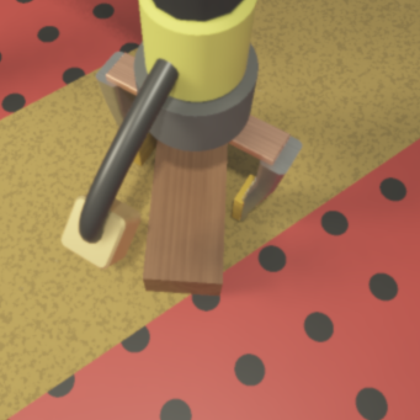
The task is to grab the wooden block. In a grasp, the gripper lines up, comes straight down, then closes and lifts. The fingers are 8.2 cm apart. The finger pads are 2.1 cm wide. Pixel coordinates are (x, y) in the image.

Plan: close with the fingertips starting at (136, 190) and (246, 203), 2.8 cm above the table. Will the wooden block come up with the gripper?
Yes.
